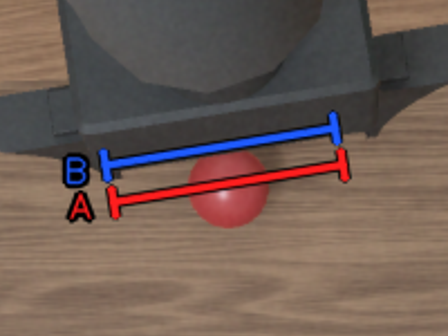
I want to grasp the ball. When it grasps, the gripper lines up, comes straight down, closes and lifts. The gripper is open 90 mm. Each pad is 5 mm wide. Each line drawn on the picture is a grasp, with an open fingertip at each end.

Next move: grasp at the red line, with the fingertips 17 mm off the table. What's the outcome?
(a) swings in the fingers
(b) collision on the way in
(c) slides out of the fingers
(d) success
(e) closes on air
d
